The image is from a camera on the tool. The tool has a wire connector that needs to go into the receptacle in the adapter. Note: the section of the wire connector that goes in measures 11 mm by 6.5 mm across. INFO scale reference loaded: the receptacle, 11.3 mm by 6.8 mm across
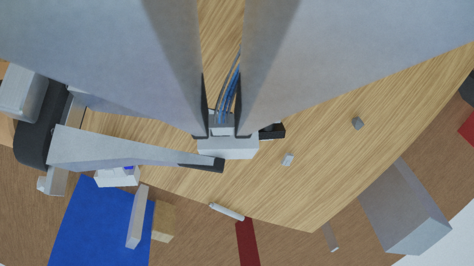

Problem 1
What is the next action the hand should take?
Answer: Swing the wire connector's rear end 3° right, pivoting on its tip. Shift the wire connector 1.5 mm left and 0.7 mm away from the camera. Then push it straight in.
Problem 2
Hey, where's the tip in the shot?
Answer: (222,129)
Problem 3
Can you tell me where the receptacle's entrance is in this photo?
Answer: (220,130)
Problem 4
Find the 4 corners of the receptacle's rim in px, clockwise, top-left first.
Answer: (210,125), (230,124), (230,136), (210,136)
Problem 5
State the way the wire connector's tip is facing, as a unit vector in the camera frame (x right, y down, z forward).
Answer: [-0.01, 0.25, 0.97]
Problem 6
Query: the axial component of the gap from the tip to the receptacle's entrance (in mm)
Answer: 4.4
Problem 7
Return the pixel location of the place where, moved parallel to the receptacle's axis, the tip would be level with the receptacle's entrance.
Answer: (222,131)
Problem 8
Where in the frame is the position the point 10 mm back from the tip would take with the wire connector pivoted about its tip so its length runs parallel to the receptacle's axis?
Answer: (223,124)
